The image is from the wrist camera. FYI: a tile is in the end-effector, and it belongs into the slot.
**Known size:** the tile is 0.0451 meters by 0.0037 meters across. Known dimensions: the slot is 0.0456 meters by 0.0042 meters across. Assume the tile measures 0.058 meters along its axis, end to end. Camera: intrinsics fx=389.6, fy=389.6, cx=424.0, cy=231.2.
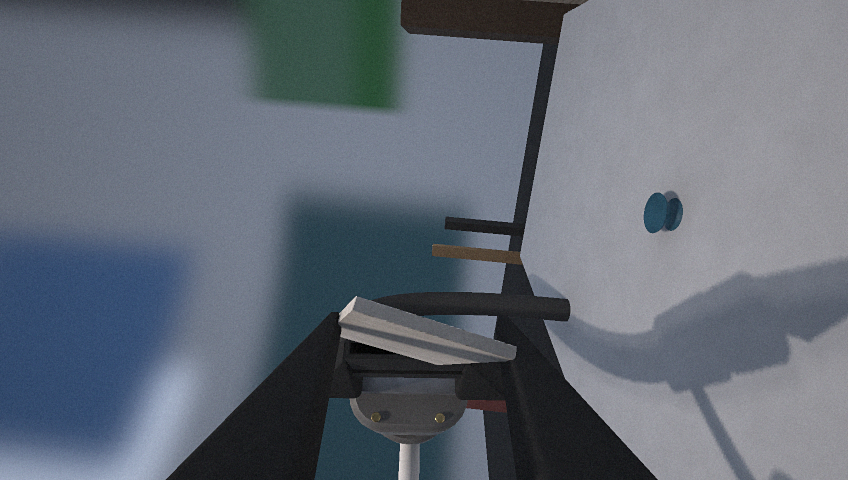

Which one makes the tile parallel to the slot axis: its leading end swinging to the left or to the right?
Right
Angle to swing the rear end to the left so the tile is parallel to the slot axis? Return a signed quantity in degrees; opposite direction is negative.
18
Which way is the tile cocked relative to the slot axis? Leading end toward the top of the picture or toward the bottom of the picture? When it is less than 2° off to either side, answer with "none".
Up
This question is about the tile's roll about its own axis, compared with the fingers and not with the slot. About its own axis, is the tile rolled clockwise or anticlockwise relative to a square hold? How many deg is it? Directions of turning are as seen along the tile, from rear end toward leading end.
Clockwise, 13°
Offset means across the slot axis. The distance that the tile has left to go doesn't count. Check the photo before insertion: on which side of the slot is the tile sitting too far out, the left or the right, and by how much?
The left, 8.0 mm
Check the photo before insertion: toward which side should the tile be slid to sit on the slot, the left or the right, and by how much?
The right, 8.0 mm
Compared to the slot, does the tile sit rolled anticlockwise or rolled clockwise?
Clockwise
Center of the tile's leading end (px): (385, 344)
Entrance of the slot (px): (406, 348)
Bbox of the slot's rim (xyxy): [349, 342, 462, 354]
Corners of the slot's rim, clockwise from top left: (350, 342), (462, 344), (462, 354), (349, 353)
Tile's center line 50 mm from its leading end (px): (428, 332)
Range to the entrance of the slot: 16.5 cm
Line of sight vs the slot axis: 13°
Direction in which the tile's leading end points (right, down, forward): [-0.33, 0.32, 0.89]
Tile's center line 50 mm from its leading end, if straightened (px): (372, 301)
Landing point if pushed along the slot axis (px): (386, 349)
